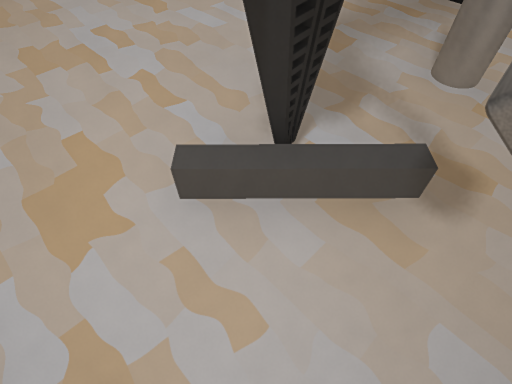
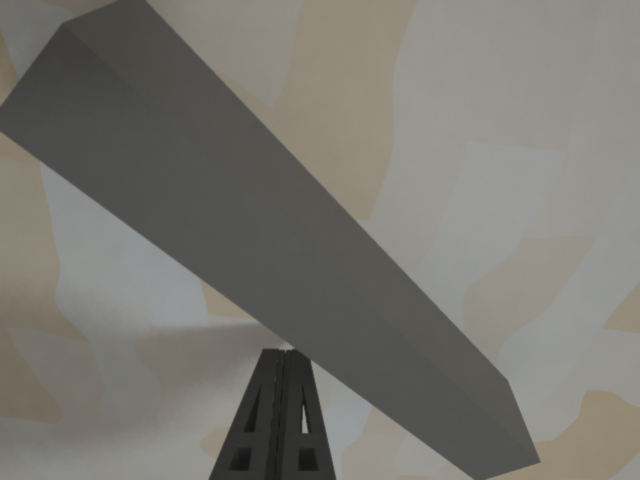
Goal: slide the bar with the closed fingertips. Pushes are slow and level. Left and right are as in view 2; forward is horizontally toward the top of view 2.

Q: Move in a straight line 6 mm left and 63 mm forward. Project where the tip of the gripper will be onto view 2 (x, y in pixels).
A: (242, 157)

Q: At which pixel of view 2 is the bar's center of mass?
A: (354, 304)

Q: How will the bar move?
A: It slides, and turns clockwise by about 15° (seen from above).
